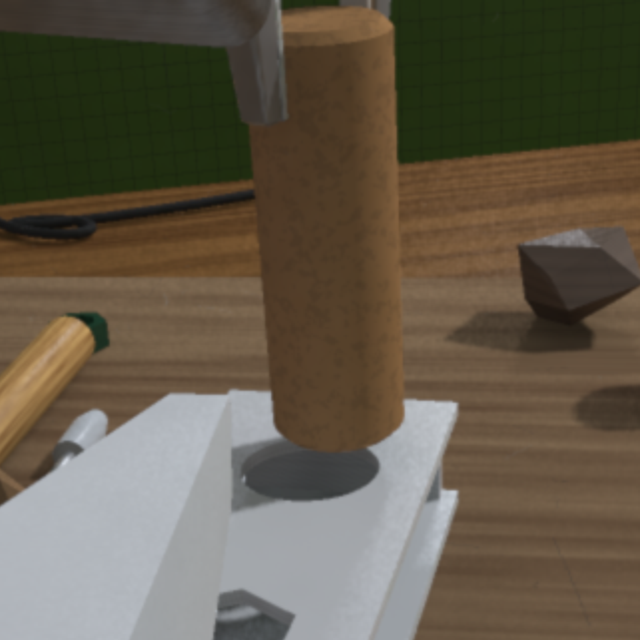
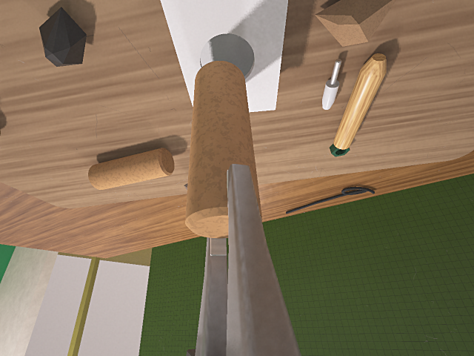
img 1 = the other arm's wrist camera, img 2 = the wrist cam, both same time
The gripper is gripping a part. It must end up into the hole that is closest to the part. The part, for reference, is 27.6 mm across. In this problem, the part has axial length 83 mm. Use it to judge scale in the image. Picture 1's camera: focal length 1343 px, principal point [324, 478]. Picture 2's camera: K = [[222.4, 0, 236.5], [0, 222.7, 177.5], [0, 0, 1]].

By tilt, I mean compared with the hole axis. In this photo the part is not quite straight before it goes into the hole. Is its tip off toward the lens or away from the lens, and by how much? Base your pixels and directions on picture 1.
Away from the lens, 2°

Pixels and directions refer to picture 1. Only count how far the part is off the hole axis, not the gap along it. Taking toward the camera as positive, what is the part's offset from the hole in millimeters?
-5.5 mm

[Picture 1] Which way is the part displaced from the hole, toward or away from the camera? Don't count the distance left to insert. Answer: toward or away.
away
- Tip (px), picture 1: [339, 425]
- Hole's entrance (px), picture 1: [309, 467]
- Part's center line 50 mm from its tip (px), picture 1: [326, 195]
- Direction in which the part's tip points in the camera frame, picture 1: [0.05, 0.87, 0.49]
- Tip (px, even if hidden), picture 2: [220, 82]
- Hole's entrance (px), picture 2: [227, 62]
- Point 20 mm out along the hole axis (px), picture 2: [229, 87]
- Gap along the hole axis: 6.8 mm
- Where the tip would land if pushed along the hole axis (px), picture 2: [220, 75]
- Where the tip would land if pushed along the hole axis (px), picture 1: [340, 454]

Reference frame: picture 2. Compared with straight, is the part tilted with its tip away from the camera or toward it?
It's tilted with its tip away from the camera.

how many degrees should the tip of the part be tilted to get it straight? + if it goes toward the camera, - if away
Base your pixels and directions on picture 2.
+2°
